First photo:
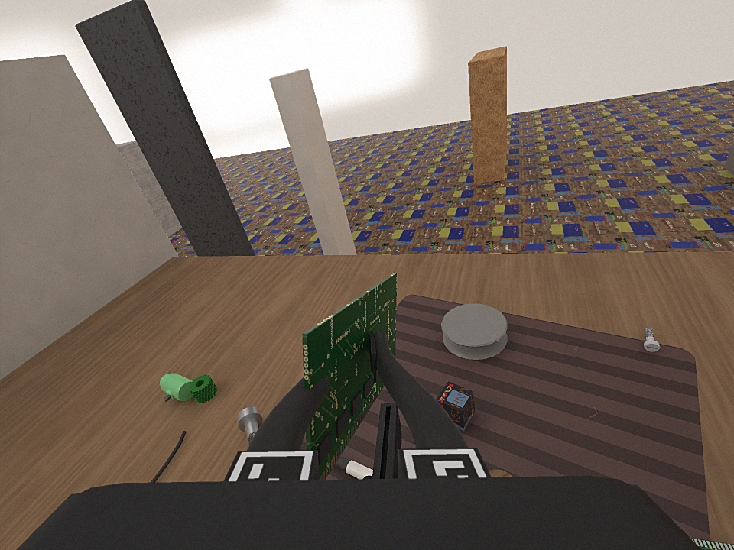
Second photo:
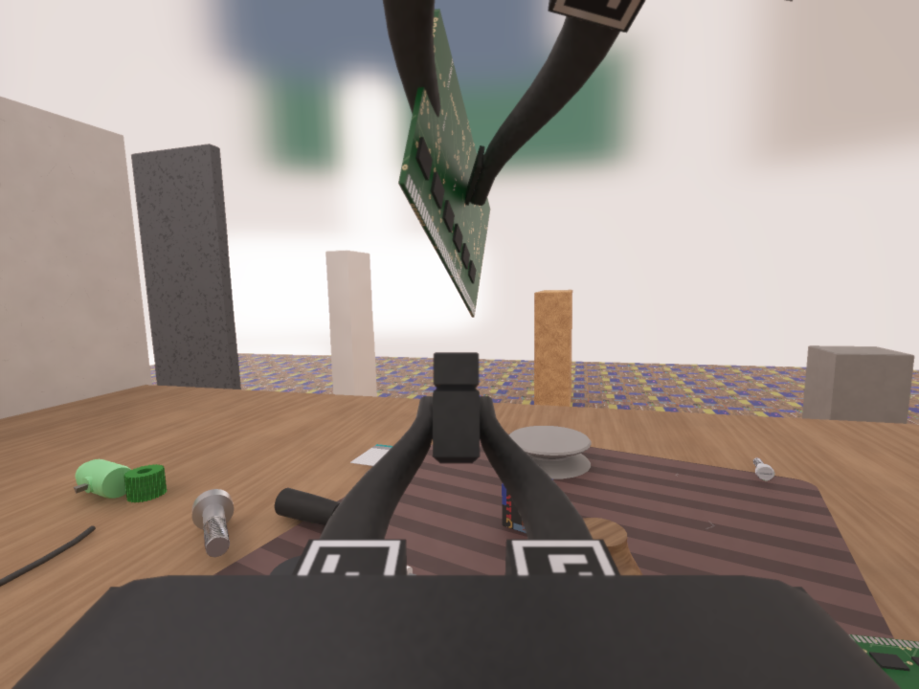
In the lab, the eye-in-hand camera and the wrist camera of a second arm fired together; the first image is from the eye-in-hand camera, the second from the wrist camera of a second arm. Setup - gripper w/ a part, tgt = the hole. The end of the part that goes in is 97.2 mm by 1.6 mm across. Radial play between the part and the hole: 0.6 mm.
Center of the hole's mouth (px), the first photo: (382, 473)
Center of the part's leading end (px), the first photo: (364, 415)
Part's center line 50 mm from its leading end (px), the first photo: (364, 305)
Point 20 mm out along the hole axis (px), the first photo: (376, 439)
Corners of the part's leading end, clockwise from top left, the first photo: (391, 370), (394, 370), (316, 494), (312, 492)
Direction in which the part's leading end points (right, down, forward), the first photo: [0.00, 0.98, 0.19]
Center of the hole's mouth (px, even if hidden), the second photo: (456, 372)
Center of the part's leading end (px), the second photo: (447, 270)
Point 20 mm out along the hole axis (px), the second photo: (456, 314)
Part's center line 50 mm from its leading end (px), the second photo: (468, 147)
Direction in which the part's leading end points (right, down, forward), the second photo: [-0.15, 0.96, -0.25]
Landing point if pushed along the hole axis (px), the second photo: (447, 372)
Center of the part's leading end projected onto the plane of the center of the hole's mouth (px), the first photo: (376, 477)
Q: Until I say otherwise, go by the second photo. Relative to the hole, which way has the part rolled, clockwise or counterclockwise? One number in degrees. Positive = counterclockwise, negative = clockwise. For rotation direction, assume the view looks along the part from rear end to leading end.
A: -13
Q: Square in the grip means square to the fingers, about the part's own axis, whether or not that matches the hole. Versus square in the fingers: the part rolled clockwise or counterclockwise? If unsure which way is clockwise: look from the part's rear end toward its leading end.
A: Clockwise
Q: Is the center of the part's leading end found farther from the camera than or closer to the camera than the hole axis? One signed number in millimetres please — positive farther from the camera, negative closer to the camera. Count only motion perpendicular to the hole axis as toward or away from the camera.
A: -2.1
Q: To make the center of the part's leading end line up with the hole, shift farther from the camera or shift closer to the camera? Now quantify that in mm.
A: Farther, 2.1 mm
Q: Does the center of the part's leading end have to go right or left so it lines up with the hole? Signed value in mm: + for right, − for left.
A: 3.0
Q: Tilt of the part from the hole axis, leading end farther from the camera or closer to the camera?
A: Closer
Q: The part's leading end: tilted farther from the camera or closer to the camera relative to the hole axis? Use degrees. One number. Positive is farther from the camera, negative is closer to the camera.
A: -6
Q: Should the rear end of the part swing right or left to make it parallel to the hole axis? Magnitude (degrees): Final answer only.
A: Left, 9°
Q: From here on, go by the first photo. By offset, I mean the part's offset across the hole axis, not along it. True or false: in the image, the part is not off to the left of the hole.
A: False
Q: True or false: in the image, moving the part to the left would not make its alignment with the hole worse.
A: False
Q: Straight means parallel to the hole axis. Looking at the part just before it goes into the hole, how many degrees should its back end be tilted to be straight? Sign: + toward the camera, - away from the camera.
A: +4°
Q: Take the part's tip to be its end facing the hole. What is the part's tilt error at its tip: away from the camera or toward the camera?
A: The tip is off by 4° toward the camera.
